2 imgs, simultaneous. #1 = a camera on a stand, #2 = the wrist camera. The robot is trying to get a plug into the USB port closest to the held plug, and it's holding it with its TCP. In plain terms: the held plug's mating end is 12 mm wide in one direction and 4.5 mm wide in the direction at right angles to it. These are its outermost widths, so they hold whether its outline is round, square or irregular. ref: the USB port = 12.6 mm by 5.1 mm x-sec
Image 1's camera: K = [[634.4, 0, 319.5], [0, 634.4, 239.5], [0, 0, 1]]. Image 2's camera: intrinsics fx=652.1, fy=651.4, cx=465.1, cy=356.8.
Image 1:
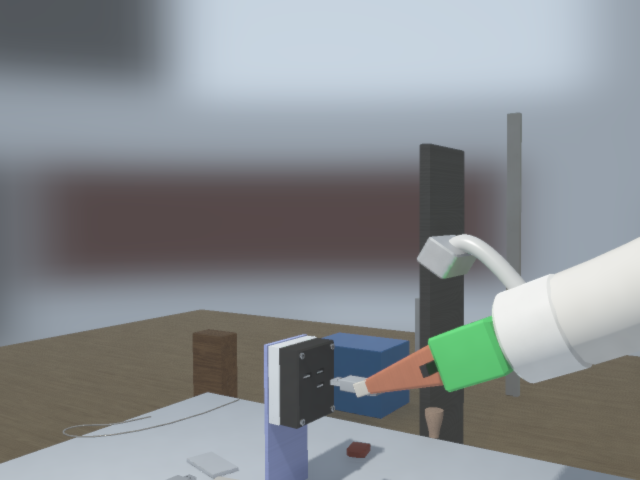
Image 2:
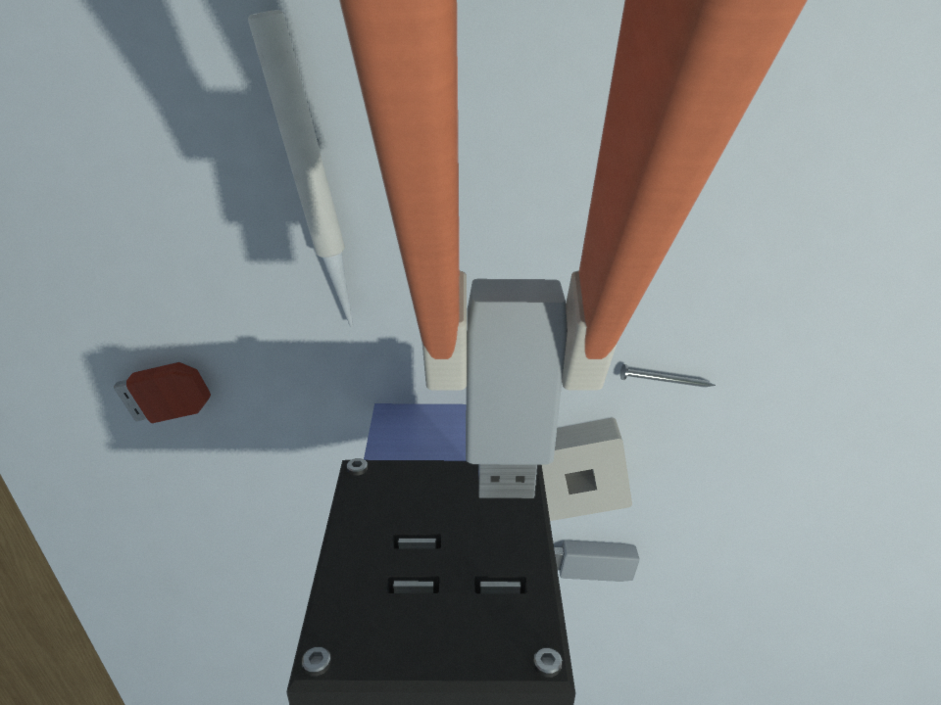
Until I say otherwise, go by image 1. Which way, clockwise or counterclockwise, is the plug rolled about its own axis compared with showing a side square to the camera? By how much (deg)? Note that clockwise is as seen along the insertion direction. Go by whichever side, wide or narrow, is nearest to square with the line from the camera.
Can't tell exactly from this view: probably between 1 deg clockwise and 31 deg counterclockwise. A closer look or another angle would help.
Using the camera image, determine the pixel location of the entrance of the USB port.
(307, 375)
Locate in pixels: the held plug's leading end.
(334, 380)
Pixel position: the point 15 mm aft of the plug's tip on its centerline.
(347, 383)
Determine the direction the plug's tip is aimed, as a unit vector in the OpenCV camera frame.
[-0.81, -0.01, 0.58]
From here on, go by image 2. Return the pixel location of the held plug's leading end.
(505, 491)
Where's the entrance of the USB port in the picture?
(500, 584)
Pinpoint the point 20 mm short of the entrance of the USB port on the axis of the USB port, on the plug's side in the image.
(504, 526)
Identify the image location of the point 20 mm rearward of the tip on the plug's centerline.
(510, 418)
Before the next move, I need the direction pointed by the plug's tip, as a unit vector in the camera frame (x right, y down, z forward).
[-0.01, 0.84, 0.54]
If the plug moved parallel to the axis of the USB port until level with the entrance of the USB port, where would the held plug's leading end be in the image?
(500, 584)
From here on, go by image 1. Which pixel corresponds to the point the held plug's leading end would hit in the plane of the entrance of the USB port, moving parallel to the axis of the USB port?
(307, 376)
